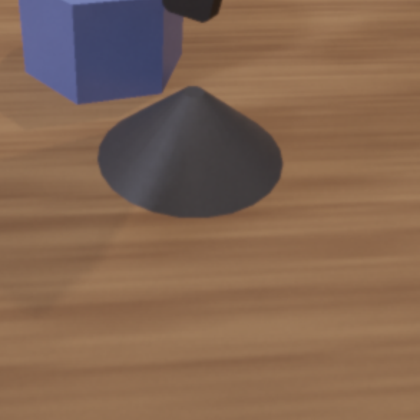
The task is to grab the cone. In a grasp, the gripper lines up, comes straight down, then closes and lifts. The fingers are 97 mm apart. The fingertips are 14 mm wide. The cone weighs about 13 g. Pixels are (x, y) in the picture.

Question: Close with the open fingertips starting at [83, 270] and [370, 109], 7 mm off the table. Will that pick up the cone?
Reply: No.
